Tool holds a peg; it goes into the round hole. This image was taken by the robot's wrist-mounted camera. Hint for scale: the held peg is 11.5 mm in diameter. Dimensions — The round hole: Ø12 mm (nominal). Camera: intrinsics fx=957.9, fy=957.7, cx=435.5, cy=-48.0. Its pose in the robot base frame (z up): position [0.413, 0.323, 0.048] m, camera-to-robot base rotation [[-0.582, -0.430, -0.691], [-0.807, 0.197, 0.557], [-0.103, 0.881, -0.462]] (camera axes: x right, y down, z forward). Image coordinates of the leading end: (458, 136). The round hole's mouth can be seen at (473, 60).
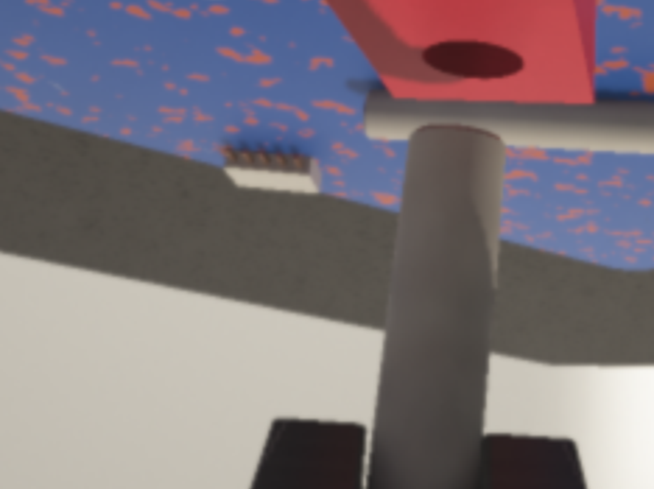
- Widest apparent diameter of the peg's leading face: 85 px
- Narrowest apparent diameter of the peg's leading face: 22 px
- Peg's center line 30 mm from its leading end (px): (429, 416)
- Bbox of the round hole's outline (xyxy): [422, 40, 524, 78]
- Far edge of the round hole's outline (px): (471, 78)
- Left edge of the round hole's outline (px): (421, 55)
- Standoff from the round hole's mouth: 7.6 mm
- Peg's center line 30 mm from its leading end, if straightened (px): (431, 416)
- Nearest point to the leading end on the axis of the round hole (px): (467, 123)
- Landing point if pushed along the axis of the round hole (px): (464, 75)
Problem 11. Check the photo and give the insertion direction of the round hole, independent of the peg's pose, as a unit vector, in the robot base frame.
[0.00, 0.00, -1.00]
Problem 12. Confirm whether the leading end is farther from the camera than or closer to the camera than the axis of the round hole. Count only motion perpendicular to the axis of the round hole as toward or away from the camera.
Farther
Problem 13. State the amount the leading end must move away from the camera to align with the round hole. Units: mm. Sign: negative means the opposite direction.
-5.2
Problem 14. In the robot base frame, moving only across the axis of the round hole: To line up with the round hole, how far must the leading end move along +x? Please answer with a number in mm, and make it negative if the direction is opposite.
3.7
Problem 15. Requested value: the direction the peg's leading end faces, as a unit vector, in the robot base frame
[0.03, -0.03, -1.00]
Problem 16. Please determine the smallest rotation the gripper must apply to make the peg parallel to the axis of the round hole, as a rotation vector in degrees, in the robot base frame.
[2, 2, 0]
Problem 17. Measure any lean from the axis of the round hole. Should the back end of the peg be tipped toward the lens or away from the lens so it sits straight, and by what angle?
Toward the lens, 2°
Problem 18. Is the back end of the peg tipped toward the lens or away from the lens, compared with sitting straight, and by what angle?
Away from the lens, 2°
